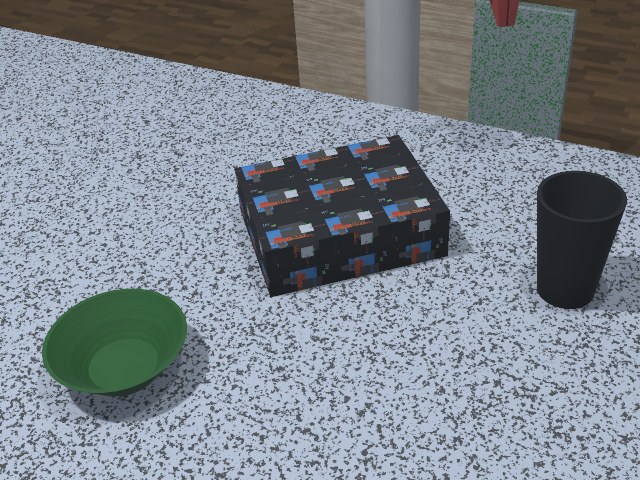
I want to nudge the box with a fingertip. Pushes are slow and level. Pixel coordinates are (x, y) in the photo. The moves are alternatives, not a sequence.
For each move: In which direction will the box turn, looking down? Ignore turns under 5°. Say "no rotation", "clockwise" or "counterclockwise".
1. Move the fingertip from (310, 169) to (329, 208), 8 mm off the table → no rotation
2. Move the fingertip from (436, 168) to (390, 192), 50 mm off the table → clockwise
